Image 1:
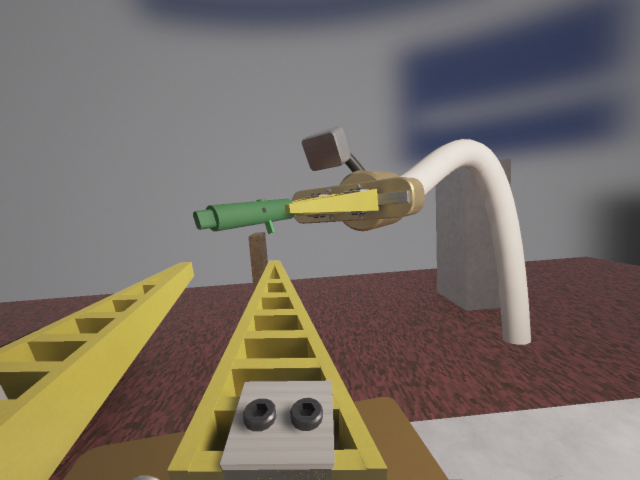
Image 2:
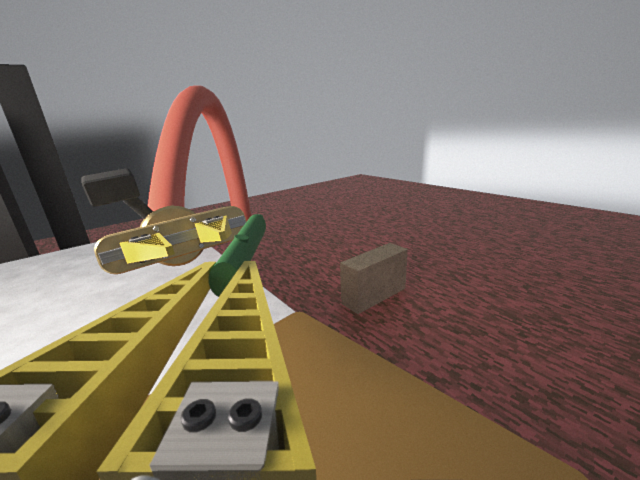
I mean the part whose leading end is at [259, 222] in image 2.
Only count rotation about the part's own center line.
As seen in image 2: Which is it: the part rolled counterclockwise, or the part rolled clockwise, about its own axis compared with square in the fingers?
Clockwise
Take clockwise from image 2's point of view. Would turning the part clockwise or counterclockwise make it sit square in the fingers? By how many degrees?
13 degrees counterclockwise
